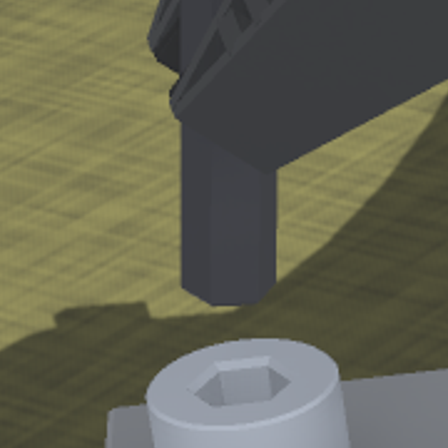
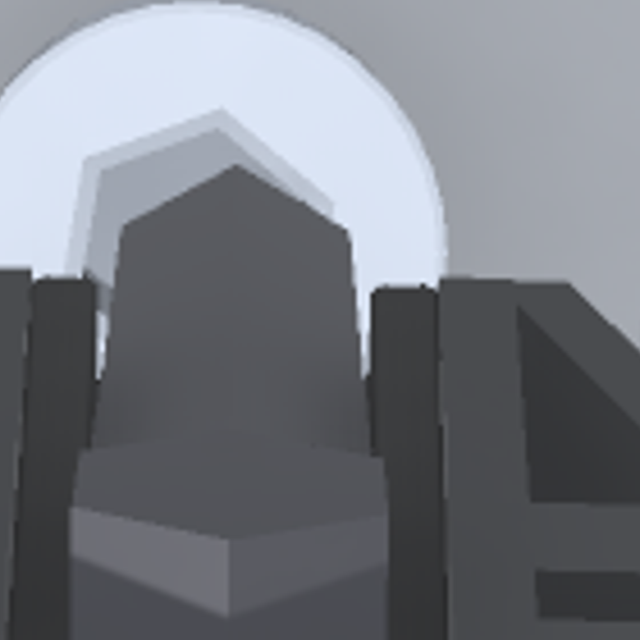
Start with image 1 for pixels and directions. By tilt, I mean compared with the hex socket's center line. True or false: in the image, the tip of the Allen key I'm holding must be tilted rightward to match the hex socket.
True

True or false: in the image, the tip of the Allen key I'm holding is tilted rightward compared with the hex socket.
False

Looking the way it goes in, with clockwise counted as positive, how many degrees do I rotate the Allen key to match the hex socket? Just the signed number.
+9

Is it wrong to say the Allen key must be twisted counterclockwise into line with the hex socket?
Yes

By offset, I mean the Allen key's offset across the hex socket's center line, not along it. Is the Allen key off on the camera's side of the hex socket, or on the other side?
the other side
